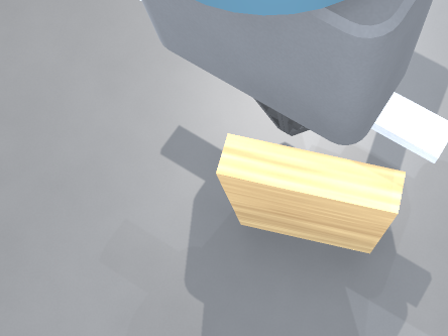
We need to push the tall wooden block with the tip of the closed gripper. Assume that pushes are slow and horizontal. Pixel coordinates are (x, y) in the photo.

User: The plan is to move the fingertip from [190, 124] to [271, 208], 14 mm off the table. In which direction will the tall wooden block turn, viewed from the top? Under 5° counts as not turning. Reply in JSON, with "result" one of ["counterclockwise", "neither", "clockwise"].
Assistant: {"result": "counterclockwise"}
